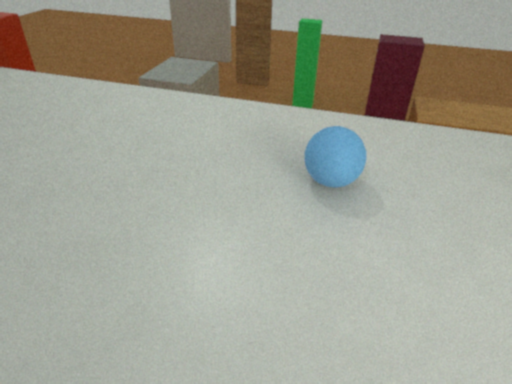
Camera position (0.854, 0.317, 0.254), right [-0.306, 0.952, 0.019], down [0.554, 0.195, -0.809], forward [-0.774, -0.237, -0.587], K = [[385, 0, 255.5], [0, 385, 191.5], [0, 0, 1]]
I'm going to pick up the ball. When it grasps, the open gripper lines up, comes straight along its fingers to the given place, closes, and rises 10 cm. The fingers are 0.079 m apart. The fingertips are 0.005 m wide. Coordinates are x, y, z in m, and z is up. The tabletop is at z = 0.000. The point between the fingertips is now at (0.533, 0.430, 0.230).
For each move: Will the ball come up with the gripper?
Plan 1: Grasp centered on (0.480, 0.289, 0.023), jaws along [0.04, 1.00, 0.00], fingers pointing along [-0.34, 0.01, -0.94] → Yes.
